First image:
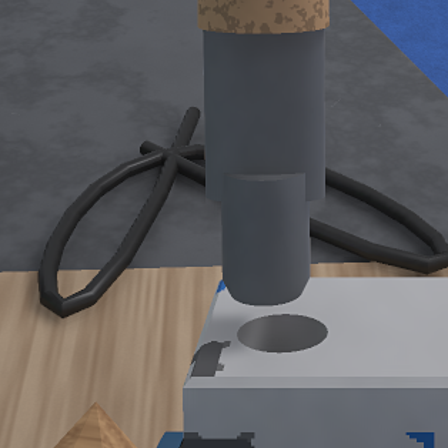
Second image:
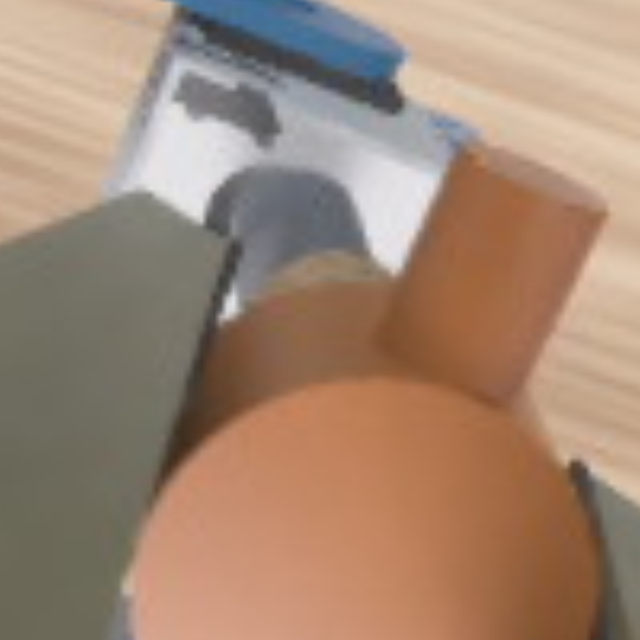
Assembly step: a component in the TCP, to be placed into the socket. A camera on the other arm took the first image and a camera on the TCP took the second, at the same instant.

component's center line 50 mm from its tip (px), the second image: (350, 512)
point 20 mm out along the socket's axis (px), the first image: (280, 144)
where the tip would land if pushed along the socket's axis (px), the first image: (266, 328)
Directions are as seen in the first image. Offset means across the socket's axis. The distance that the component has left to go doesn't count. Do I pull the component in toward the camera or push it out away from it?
Pull it in toward the camera, 1.1 mm.
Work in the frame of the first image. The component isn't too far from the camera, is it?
Yes, it is.
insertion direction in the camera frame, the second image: [-0.13, -0.34, 0.93]
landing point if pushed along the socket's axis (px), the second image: (291, 211)
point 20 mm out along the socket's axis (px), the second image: (282, 313)
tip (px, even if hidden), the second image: (294, 226)
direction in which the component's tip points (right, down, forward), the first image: [0.00, 0.99, 0.11]
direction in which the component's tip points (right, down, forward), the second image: [-0.13, -0.34, 0.93]
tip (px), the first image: (266, 291)
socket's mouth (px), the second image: (269, 227)
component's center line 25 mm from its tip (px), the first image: (264, 56)
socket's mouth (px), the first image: (282, 332)
